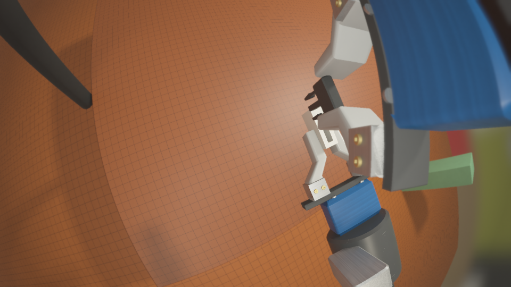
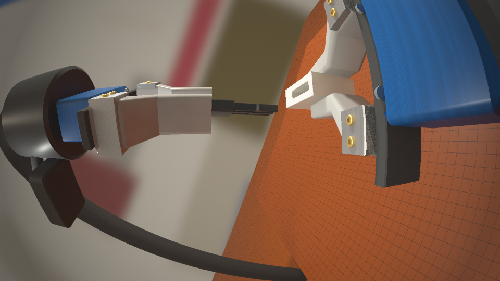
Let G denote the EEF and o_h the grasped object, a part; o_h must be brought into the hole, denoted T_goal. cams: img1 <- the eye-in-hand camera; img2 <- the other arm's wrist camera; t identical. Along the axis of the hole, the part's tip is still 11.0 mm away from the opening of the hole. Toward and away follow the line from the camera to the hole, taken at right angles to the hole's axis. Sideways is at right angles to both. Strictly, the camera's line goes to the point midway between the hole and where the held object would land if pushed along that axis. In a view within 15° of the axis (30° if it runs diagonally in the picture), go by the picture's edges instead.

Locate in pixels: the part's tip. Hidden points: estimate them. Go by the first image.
(311, 108)

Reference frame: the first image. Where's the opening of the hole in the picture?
(326, 130)

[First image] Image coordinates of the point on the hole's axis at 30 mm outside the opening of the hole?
(339, 126)

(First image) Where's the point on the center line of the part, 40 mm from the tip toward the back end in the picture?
(329, 97)

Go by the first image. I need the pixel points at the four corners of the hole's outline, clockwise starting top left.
(318, 119), (323, 117), (333, 140), (328, 142)

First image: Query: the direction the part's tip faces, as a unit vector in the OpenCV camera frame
[-0.03, 0.01, 1.00]

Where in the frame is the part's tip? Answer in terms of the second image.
(272, 110)

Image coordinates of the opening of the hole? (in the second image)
(299, 90)

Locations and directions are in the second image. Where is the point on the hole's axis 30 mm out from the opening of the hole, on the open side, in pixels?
(252, 87)

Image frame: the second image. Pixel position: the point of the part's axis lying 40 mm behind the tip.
(215, 108)

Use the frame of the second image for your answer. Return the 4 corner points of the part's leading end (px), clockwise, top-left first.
(268, 109), (277, 105), (277, 112), (267, 115)

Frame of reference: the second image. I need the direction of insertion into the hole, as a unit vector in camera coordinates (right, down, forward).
[0.98, 0.00, 0.18]

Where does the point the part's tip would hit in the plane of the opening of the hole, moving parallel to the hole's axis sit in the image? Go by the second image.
(286, 111)

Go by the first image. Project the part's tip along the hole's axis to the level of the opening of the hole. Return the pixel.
(307, 111)

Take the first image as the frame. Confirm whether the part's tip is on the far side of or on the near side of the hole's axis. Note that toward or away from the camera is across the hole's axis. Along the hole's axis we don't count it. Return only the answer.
Near side

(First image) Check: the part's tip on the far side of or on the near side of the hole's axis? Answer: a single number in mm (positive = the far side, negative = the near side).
-8.5

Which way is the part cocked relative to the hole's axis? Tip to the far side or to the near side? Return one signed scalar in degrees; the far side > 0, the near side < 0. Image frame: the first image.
-0.8

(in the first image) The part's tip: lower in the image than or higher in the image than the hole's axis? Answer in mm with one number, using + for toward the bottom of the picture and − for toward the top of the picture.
-23.7

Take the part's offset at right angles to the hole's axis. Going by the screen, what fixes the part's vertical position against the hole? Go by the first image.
Bring it lower

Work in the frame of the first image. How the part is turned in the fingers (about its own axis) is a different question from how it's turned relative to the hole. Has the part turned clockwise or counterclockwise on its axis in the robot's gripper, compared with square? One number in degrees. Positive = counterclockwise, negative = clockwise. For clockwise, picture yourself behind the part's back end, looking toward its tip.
21.5

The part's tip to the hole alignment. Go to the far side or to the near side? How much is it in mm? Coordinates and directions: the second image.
Near side, 20.4 mm
